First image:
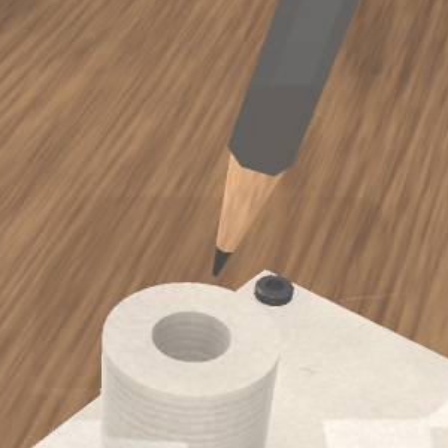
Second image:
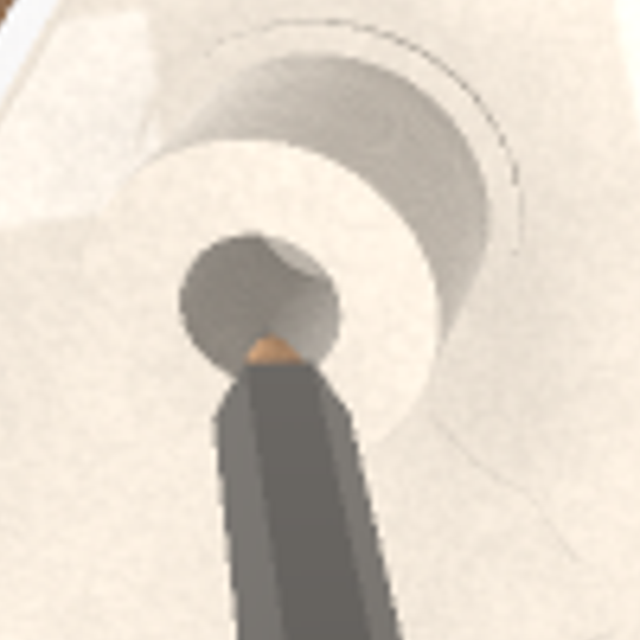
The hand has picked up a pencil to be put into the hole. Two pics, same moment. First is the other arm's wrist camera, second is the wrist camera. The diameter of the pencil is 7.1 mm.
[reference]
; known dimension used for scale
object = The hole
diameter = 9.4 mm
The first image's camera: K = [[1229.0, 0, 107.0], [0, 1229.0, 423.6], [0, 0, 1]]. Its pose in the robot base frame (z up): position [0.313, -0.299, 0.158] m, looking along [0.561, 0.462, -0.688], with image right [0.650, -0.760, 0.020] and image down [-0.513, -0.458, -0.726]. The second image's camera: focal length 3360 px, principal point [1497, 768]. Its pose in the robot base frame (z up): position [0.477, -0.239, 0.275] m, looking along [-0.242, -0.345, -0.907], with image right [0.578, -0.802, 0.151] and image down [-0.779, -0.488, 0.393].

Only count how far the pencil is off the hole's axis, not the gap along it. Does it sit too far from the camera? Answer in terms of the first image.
Yes.

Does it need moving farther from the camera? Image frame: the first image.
No.

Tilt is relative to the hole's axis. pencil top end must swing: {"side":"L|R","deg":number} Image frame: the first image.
{"side":"L","deg":12}

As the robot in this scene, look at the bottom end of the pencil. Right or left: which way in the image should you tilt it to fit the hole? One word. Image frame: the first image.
right

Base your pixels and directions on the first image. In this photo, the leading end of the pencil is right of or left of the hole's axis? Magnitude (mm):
Right, 2.0 mm

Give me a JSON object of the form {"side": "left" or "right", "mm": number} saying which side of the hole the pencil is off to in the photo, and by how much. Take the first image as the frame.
{"side": "right", "mm": 2.0}
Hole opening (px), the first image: [191, 336]
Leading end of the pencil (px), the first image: [215, 274]
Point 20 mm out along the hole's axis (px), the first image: [204, 190]
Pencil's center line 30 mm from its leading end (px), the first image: [305, 34]
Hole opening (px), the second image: [260, 309]
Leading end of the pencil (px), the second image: [268, 335]
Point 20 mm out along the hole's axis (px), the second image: [195, 406]
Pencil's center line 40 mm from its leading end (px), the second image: [306, 561]
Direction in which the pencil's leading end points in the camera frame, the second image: [-0.36, -0.38, 0.85]
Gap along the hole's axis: 8.7 mm
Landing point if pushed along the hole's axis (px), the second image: [293, 296]
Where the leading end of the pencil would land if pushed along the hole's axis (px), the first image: [209, 333]

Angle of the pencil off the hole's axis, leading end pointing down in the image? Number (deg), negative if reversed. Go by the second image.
-1
